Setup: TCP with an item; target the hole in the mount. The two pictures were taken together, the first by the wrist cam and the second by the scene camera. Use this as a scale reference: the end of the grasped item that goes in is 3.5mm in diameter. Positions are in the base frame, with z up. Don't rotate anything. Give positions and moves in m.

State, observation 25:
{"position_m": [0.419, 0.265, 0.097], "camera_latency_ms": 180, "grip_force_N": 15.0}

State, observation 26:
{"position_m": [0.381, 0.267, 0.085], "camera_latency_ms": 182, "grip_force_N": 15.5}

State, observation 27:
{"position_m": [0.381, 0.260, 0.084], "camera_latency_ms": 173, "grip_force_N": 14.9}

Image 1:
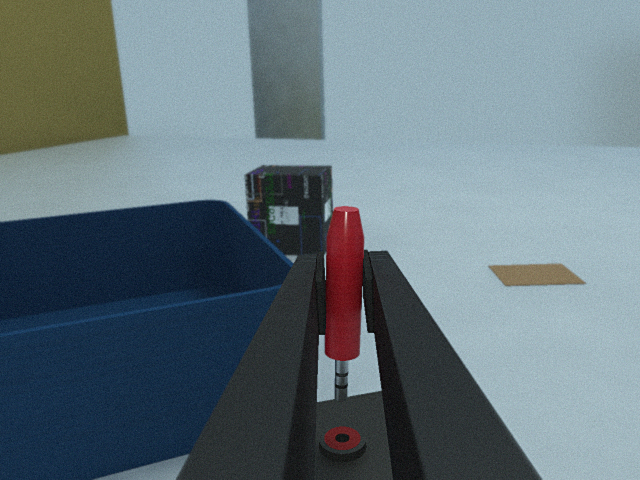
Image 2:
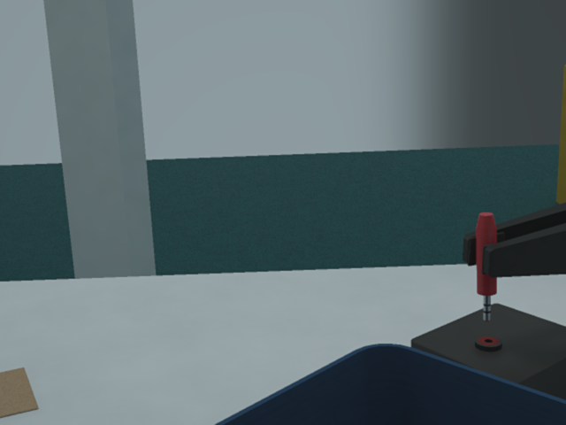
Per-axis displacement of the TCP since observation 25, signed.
[-0.038, -0.005, -0.013]
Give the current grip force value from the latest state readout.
14.9 N
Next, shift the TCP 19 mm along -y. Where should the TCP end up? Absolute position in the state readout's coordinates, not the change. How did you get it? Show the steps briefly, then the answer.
Now at [0.381, 0.260, 0.084]
Move by [0.000, -0.019, 0.000]
x: 0.381 + 0.000 = 0.381
y: 0.260 - 0.019 = 0.241
z: 0.084 + 0.000 = 0.084
So: [0.381, 0.241, 0.084]
